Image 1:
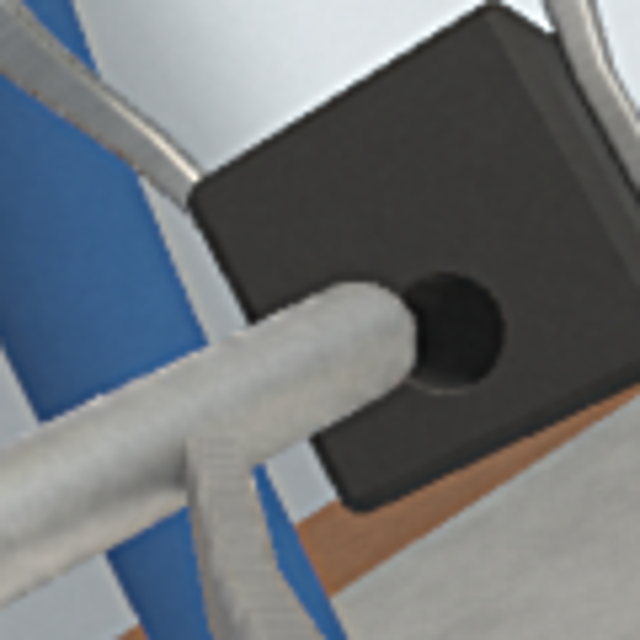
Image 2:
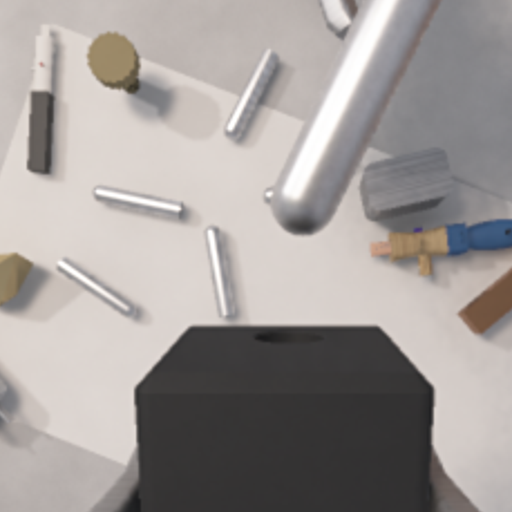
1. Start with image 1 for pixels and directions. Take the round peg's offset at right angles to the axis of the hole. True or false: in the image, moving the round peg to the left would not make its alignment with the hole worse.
False
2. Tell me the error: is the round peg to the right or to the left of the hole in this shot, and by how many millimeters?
To the left, 0.9 millimeters
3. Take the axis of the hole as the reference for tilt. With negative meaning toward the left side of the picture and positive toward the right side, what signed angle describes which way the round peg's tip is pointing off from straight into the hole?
+21°
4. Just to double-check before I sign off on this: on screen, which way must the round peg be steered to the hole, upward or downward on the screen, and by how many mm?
Downward, 1.8 mm
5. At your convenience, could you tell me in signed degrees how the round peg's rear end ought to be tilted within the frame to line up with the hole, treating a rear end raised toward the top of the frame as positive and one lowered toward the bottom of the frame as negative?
+15°
